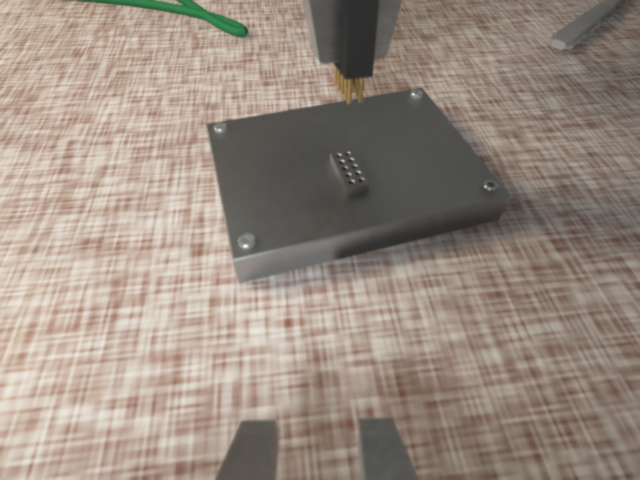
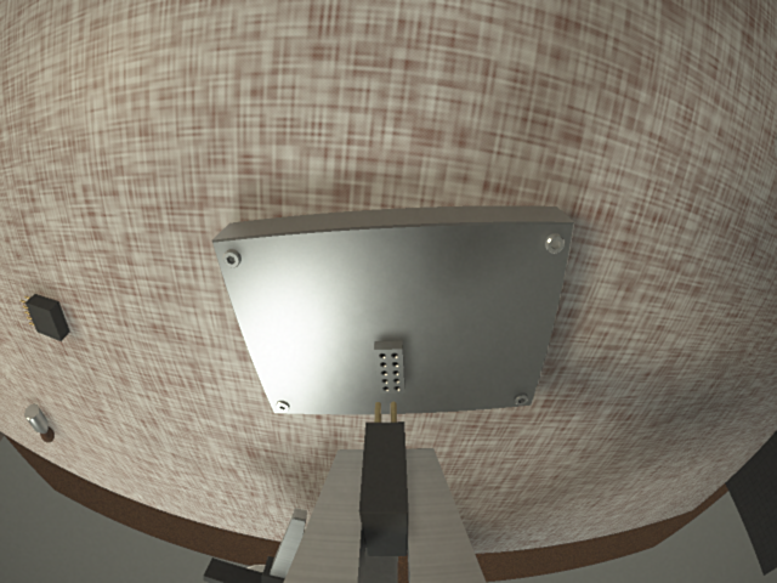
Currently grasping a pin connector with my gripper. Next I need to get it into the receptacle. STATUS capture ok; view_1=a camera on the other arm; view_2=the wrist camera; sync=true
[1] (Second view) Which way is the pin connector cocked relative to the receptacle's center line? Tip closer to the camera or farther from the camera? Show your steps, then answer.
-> Tip at (386, 425)
20 mm back along its center line: (386, 494)
If it were straight, that would be at (384, 501)
The difference has a component of 5.7 px closer to the camera
At about 2.01 px/mm, that's 5.7 / 2.01 = 2.8 mm
Its rear end leans asin(2.8 / 20) = 8° that way, so its tip points farther from the camera
Answer: Farther
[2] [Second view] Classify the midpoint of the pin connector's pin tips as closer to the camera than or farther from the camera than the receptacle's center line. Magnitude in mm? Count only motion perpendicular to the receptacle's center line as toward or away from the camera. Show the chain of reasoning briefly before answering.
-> The second view: tip at (386, 425), receptacle at (390, 372)
The first view: tip at (347, 92), receptacle at (349, 167)
Let g be the gap along the axis, d the offset away from the second view's camera, and s the offset to the right in the second view
s ≈ -0.4 mm
In the second view it looks 12.7 mm out along the axis: 0.71 g + 0.71 d = 12.7
In the first view it looks 22.6 mm out along the axis: 0.75 g - 0.63 d + 0.2 s = 22.6
Solving: g = 24.6 mm, d = -6.7 mm
Answer: 6.7 mm closer
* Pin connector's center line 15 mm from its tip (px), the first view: (350, 40)
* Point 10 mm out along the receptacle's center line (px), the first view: (351, 144)
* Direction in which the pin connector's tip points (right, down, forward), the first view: [0.01, 0.72, 0.70]
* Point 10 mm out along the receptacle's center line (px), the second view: (389, 397)
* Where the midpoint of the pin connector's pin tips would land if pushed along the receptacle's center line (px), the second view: (389, 356)
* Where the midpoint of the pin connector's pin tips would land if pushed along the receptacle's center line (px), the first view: (343, 155)
